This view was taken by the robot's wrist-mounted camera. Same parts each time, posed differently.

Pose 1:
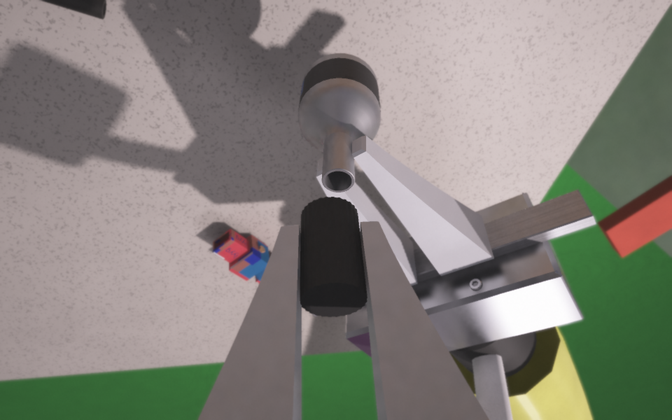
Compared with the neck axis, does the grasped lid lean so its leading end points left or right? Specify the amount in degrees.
Left, 4 degrees
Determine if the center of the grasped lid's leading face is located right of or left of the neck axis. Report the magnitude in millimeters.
Left, 2.4 mm
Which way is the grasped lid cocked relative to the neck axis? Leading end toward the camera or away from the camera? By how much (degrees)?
0 degrees

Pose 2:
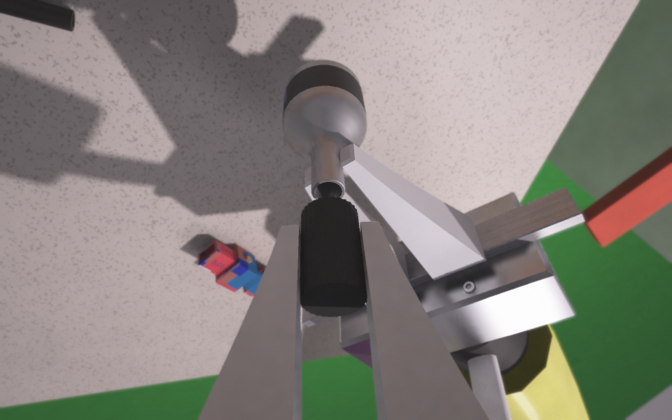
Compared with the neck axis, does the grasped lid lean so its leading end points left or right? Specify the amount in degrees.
0 degrees
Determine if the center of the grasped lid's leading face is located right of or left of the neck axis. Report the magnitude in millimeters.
0.0 mm
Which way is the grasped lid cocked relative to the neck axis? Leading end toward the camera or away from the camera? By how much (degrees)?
0 degrees

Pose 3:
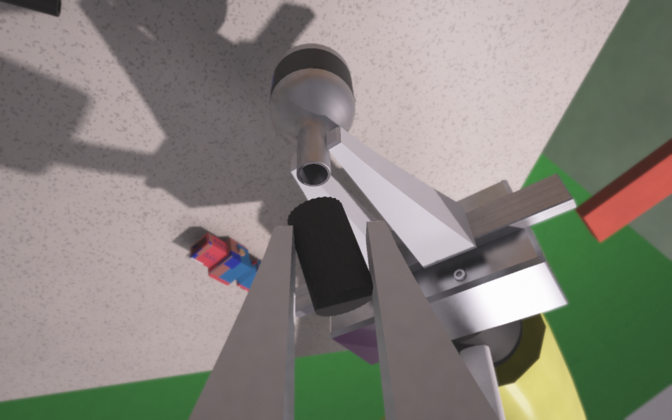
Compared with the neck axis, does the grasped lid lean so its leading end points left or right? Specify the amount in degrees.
Left, 16 degrees
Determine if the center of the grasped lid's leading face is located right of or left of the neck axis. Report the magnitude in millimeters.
Right, 0.2 mm
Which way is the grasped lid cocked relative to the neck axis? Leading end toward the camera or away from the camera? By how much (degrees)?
Toward, 9 degrees

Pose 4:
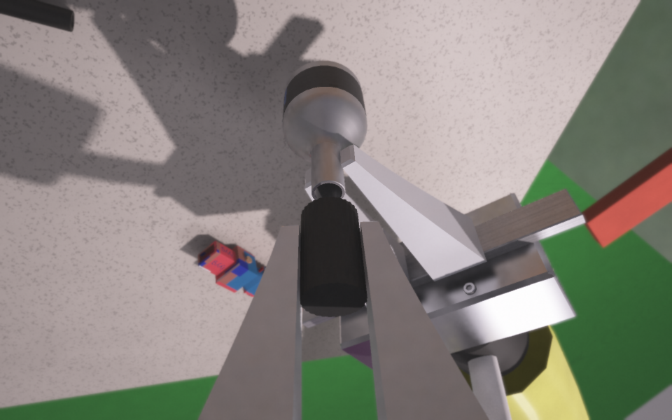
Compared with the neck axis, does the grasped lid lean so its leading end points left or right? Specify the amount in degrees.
0 degrees
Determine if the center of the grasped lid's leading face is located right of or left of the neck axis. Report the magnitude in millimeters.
0.0 mm
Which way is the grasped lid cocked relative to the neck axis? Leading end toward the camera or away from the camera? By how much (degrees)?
0 degrees

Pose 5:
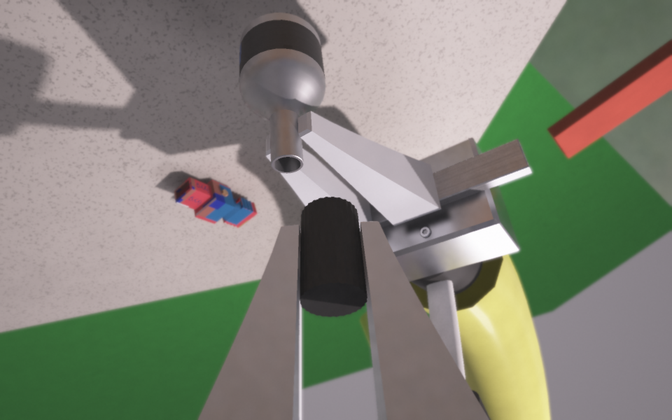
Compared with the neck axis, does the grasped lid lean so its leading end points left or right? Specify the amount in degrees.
Right, 3 degrees
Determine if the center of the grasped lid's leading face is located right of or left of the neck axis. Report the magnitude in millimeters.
Right, 11.7 mm
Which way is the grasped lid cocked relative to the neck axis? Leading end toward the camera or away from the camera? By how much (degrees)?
Away, 14 degrees

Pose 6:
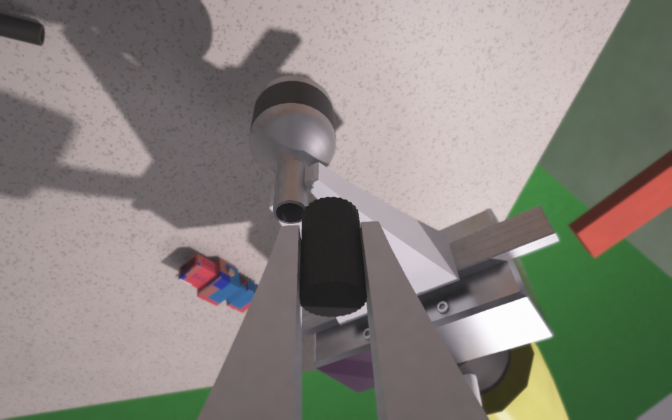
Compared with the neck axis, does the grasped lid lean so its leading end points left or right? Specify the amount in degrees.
Right, 1 degree
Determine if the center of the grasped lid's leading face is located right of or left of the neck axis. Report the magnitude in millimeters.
Right, 12.1 mm
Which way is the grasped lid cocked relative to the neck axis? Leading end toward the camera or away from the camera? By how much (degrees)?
0 degrees

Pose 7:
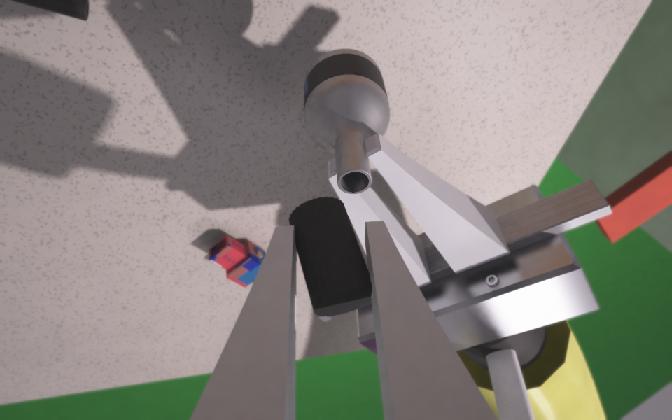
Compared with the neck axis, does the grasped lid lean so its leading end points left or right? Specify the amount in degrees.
Left, 13 degrees
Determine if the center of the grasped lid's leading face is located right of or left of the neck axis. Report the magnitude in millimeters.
Left, 12.0 mm
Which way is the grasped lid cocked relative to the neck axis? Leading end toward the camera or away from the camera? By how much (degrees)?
Toward, 10 degrees

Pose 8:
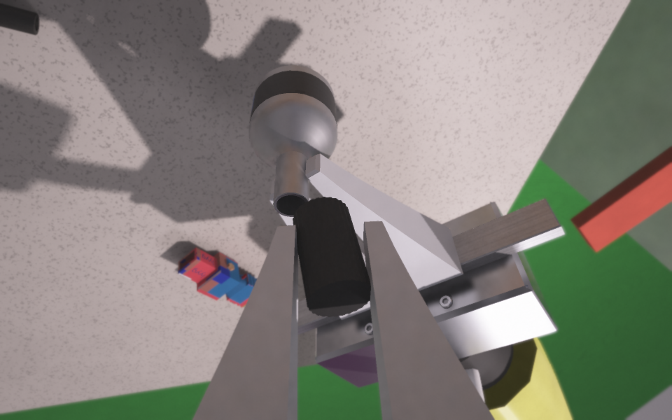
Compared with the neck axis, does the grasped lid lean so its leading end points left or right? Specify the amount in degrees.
Left, 9 degrees
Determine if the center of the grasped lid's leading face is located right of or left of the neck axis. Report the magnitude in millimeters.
Right, 8.9 mm
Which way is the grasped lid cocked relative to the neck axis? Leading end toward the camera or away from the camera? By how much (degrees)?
Away, 1 degree
